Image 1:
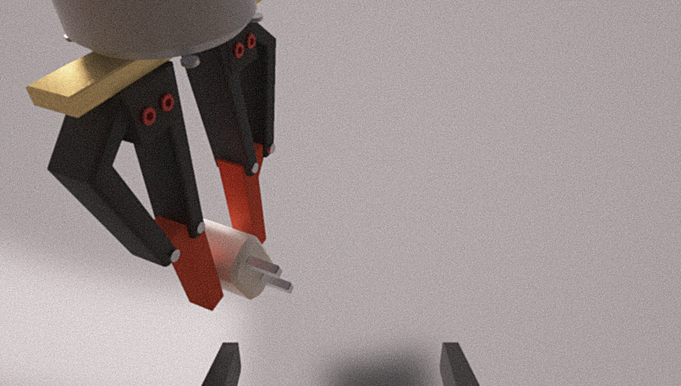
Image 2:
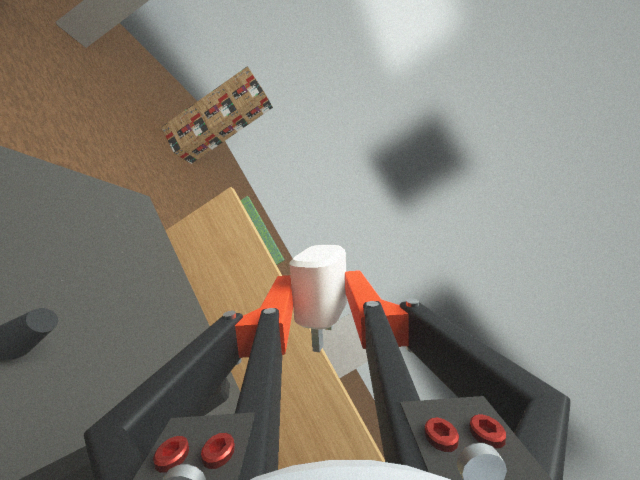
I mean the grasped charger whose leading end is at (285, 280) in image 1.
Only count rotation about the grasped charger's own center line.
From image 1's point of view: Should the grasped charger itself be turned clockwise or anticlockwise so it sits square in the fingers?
clockwise
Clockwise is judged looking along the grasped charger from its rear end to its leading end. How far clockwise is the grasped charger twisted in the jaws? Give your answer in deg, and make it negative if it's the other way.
20
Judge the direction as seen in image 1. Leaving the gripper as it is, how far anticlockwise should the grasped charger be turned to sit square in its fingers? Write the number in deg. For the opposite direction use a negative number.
-20
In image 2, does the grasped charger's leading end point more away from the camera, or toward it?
away
